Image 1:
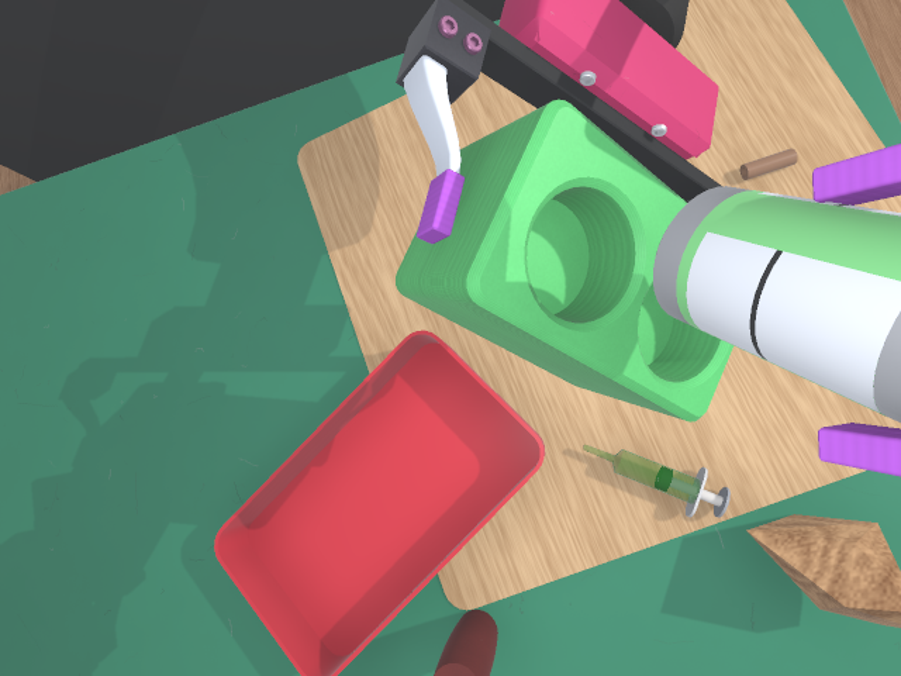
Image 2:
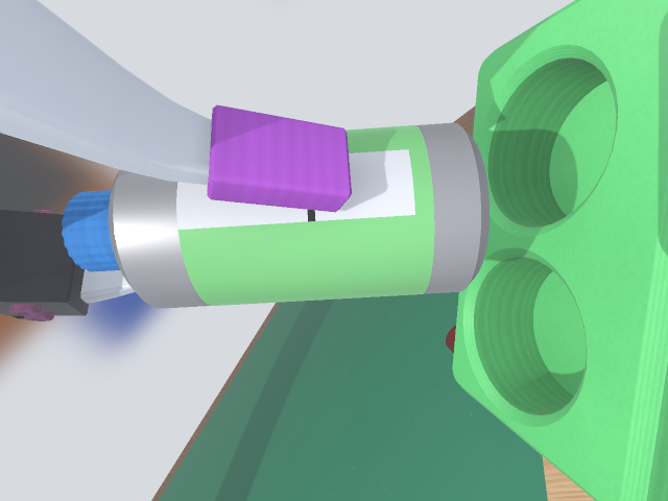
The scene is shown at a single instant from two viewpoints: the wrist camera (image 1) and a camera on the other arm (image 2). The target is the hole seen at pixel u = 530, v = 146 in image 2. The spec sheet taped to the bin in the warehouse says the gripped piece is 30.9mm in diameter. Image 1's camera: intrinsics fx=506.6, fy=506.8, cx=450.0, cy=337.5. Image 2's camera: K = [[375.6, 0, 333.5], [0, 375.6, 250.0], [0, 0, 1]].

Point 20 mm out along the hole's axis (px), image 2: (446, 137)
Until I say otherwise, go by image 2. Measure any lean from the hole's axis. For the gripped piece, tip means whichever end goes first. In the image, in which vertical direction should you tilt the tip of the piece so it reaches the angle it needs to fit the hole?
Down
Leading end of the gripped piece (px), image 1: (700, 254)
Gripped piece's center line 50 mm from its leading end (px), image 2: (198, 225)
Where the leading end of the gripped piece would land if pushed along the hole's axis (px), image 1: (636, 257)
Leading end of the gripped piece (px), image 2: (461, 208)
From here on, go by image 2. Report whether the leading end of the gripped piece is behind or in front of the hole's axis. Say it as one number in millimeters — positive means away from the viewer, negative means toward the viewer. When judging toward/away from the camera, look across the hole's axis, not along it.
-8.9
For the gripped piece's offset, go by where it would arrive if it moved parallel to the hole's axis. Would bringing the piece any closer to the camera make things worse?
Yes
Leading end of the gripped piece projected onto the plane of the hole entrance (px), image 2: (549, 213)
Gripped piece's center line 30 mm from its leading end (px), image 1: (832, 294)
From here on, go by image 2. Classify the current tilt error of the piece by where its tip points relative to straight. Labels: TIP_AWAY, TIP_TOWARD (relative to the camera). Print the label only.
TIP_TOWARD
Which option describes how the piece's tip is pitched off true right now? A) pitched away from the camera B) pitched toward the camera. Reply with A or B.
B
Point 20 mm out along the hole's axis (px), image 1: (649, 252)
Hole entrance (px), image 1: (589, 255)
